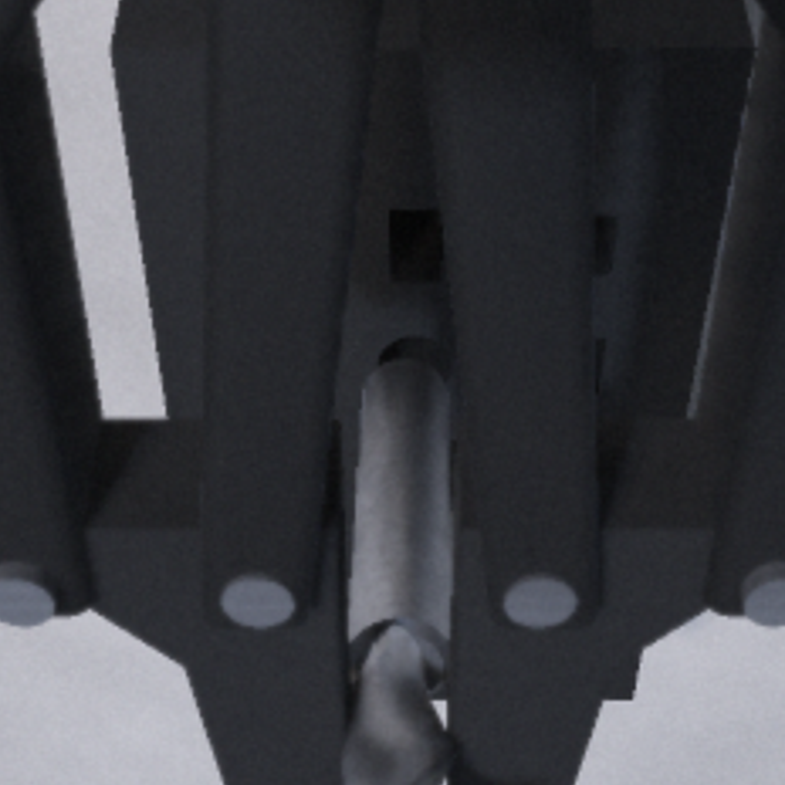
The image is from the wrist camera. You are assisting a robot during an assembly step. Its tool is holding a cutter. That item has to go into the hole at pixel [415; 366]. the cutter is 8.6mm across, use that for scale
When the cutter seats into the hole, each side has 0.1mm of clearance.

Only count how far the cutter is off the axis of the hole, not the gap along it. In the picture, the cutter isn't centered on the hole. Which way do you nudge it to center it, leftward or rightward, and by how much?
Rightward, 1.1 mm
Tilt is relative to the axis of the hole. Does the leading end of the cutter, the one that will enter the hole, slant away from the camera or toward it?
away
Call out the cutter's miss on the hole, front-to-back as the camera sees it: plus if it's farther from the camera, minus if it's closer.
-16.4 mm
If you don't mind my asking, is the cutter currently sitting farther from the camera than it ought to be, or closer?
closer
